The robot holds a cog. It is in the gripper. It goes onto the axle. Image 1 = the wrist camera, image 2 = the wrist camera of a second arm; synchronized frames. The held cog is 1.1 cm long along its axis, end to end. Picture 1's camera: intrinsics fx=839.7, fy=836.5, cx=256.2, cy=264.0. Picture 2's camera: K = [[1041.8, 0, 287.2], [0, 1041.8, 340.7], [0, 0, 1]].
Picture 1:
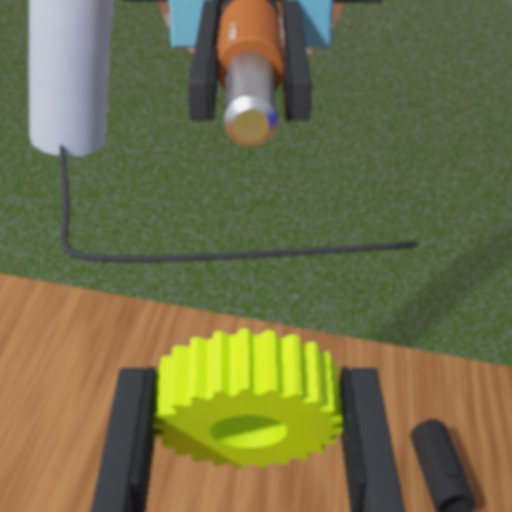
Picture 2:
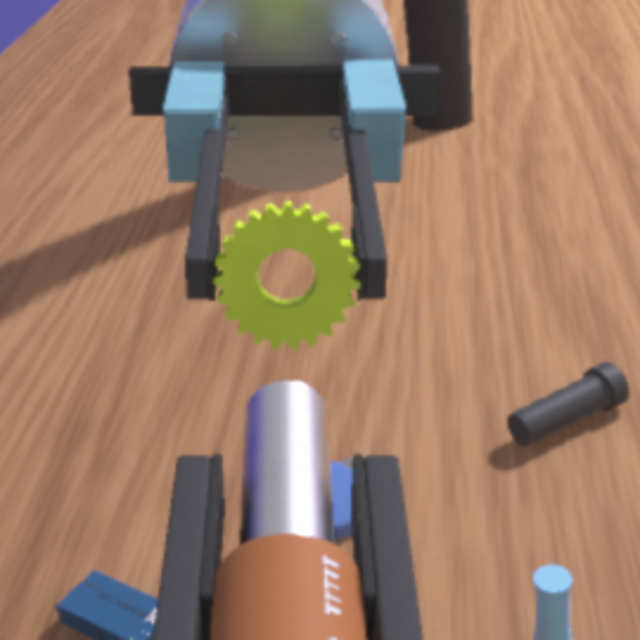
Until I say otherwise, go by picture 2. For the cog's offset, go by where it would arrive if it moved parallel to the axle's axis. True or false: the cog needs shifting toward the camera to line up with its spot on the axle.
True
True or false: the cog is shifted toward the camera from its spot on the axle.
False
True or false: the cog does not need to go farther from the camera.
True
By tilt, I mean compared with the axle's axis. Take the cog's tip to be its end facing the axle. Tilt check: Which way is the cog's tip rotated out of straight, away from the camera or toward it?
The tip is rotated 21° toward the camera.
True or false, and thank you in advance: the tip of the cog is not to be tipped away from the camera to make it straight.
False
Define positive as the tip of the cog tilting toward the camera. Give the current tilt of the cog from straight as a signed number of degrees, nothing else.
21
